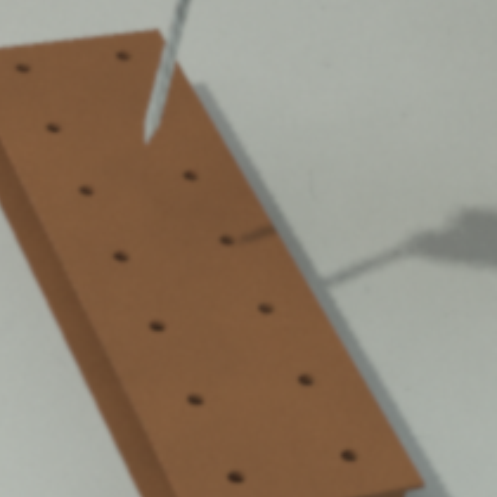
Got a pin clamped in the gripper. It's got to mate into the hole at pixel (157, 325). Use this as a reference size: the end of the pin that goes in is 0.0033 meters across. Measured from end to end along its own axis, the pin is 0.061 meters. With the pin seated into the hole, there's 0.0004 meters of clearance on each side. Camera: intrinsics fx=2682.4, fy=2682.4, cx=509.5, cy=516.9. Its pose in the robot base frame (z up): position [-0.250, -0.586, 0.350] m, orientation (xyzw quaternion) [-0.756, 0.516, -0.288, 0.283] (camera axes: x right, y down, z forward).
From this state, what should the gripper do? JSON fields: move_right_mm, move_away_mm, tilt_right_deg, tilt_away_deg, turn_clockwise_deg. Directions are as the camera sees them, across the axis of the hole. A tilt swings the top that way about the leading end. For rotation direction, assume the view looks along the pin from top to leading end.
{"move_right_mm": 5.4, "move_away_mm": -22.8, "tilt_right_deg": -10, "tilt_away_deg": -19, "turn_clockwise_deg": 0}

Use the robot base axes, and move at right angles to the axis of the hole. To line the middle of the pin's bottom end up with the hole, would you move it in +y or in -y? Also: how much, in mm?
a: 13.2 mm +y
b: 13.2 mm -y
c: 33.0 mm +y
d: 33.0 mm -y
b

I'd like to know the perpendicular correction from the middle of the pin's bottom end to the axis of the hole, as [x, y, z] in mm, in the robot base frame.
[-19.3, -13.2, 0.0]

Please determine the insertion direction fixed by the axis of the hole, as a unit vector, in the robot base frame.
[0.00, 0.00, -1.00]

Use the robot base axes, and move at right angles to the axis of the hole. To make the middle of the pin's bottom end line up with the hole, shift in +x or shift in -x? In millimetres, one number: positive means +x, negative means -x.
-19.3

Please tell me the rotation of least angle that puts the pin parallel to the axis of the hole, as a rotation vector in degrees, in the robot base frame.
[-3, -21, 0]
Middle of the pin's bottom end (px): (146, 143)
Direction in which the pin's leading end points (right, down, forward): [-0.29, 0.88, 0.37]
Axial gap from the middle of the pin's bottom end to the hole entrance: 36.4 mm
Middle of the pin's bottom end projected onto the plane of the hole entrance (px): (139, 265)
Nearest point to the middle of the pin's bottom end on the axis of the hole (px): (166, 203)
